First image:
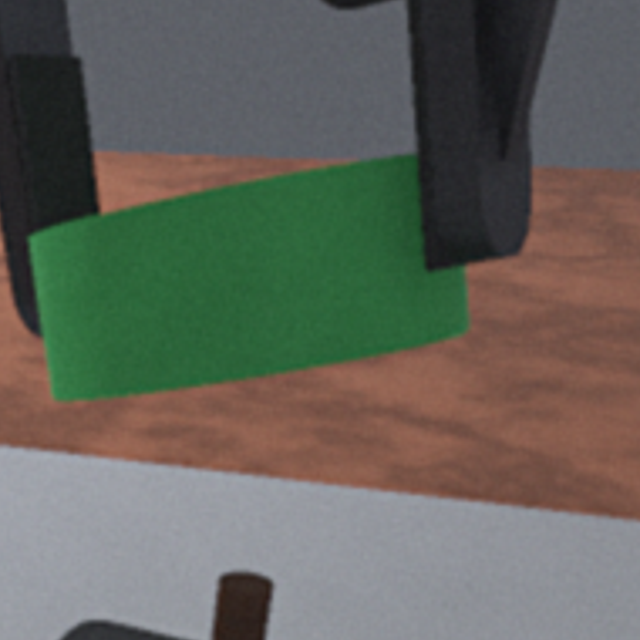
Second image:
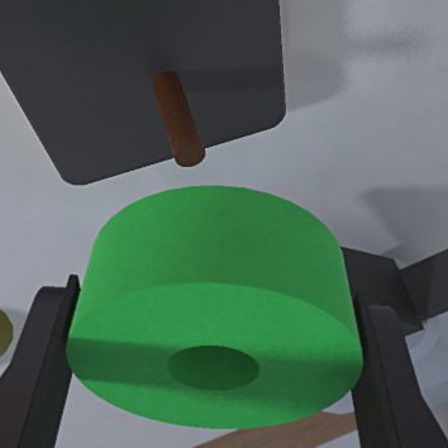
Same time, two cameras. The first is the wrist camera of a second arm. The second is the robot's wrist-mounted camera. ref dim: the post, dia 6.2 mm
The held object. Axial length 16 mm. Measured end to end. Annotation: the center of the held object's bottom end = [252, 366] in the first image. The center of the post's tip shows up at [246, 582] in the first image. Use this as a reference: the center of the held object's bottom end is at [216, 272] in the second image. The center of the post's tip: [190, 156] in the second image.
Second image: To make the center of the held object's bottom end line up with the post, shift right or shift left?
right
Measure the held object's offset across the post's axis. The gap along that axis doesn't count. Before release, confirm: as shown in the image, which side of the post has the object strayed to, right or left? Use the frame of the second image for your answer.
Left
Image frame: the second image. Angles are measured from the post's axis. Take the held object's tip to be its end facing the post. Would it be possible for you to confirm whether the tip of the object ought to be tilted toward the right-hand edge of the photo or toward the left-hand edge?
It ought to be tilted toward the left-hand edge.
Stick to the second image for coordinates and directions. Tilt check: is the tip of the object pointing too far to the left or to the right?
right
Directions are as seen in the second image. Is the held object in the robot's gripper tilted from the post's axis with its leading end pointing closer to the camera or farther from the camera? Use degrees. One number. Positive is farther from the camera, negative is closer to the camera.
8
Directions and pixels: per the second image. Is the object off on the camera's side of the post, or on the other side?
the other side
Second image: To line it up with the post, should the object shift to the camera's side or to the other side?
the camera's side
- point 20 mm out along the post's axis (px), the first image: [270, 407]
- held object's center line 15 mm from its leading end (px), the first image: [236, 212]
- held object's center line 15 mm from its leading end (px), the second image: [213, 360]
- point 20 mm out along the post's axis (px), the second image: [217, 238]
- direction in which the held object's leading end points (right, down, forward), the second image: [0.04, -0.64, 0.76]
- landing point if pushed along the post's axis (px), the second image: [183, 166]
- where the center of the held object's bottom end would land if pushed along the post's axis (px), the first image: [223, 586]
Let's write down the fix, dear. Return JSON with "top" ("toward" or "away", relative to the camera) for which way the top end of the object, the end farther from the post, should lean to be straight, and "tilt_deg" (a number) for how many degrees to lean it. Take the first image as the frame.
{"top": "toward", "tilt_deg": 11}
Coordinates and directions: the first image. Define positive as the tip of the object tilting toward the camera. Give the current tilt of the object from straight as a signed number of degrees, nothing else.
11
